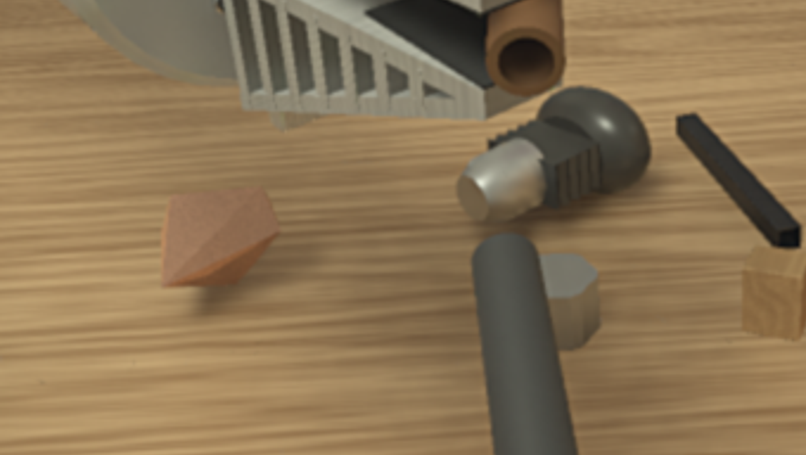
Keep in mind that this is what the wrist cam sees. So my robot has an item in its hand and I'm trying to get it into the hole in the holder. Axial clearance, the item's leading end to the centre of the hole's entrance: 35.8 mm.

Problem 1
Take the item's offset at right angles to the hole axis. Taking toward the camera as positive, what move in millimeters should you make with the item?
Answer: 4 mm
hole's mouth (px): (526, 62)
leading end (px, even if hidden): (504, 257)
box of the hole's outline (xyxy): [497, 37, 554, 87]
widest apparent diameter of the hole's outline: 58 px
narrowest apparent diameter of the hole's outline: 50 px
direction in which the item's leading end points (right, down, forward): [-0.13, -0.58, 0.81]
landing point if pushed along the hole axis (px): (508, 87)
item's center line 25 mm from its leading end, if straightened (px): (500, 436)
